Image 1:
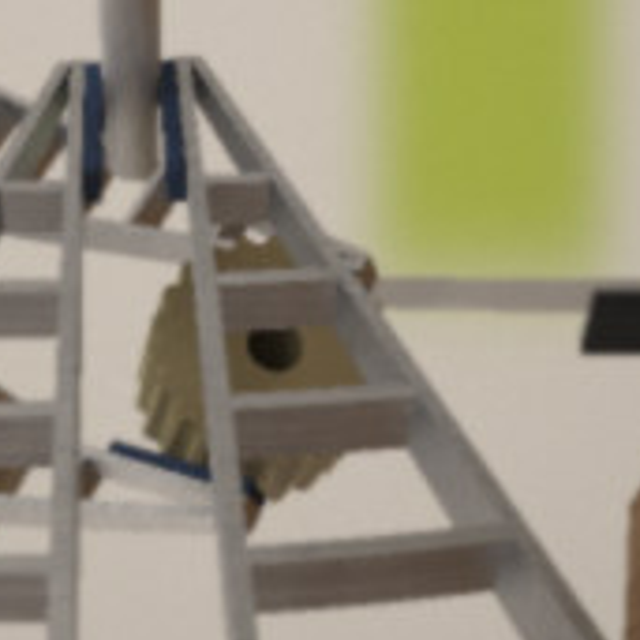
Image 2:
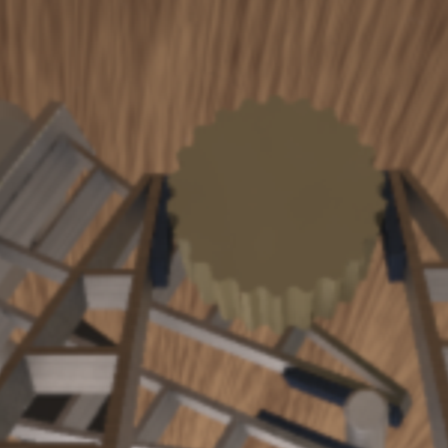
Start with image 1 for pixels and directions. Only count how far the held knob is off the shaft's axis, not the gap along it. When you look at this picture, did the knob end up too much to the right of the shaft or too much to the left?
right
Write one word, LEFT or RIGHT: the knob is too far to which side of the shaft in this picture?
RIGHT
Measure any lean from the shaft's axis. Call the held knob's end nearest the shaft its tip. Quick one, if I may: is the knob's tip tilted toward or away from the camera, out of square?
Toward
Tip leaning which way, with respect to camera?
Toward the camera.
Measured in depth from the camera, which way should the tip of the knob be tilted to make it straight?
Away from the camera
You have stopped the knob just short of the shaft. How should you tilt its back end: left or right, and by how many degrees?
Right, 7°
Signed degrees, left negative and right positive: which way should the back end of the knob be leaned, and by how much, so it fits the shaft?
+7°
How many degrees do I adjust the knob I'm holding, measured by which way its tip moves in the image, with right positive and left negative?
-7°
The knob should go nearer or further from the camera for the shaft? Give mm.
Further, 24.2 mm.
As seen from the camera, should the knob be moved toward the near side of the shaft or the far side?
far
